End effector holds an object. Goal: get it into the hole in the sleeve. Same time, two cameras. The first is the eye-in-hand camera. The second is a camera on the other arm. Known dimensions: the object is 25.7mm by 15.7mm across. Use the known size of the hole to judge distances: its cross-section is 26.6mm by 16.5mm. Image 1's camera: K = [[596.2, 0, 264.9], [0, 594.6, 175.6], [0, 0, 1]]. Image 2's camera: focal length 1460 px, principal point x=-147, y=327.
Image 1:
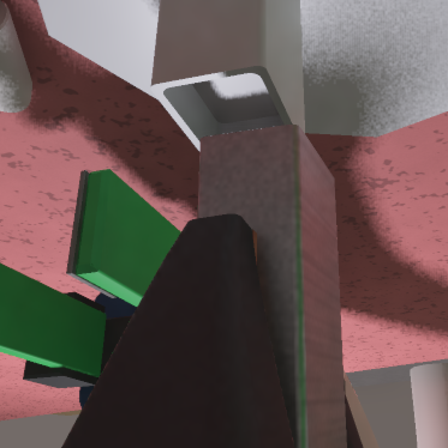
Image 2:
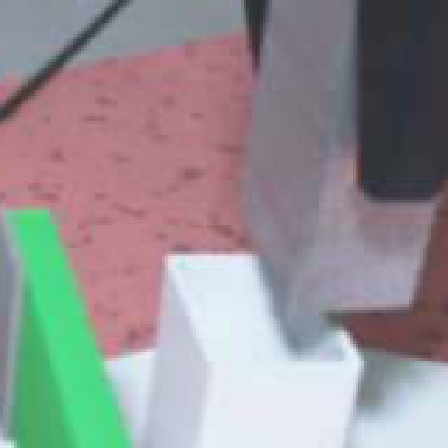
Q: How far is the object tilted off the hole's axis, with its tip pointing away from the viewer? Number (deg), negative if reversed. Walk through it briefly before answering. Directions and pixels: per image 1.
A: If it were straight, the object would be seen about 61° from end-on
It's seen about 68° from end-on
Its tail end leans 68 - 61 = 7° away from the viewer, so its tip points toward the viewer
Answer: -7
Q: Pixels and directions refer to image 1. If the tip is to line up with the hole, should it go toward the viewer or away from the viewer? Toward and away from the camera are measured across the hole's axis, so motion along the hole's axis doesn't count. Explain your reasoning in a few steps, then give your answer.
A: Image 1: tip at x=273, y=160, hole at x=235, y=124
Image 2: tip at x=320, y=249, hole at x=258, y=308
Let g be the gap along the axis, d the offset away from image 1's camera, and s the offset to the right in image 1
s ≈ 6.5 mm
In image 1 it looks 5.8 mm out along the axis: 0.85 g + 0.53 d - 0.02 s = 5.8
In image 2 it looks 8.7 mm out along the axis: 0.87 g - 0.49 d + 0.01 s = 8.7
Solving: g = 8.5 mm, d = -2.5 mm
Answer: away
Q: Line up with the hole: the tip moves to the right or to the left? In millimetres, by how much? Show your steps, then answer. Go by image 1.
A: Tip at x=273, y=160, hole at x=235, y=124
Gap along the axis ≈ 8.6 mm
Pushed straight in, it lands at x=272, y=117
Its miss has a component of 37.4 px to the right
Scale that way ≈ 5.76 px/mm
Offset = 37.4 / 5.76 = 6.5 mm
Answer: left, 6.5 mm
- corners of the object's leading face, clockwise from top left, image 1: x=197, y=137, x=297, y=122, x=335, y=180, x=254, y=189
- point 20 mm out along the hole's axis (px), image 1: x=232, y=229
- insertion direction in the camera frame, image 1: [0.00, -0.89, 0.46]
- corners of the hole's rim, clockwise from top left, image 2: x=176, y=260, x=293, y=259, x=351, y=362, x=220, y=363
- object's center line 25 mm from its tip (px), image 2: x=355, y=78
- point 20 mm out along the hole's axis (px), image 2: x=281, y=170
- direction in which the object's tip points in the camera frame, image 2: [0.03, 0.78, 0.62]
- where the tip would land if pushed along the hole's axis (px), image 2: x=309, y=306
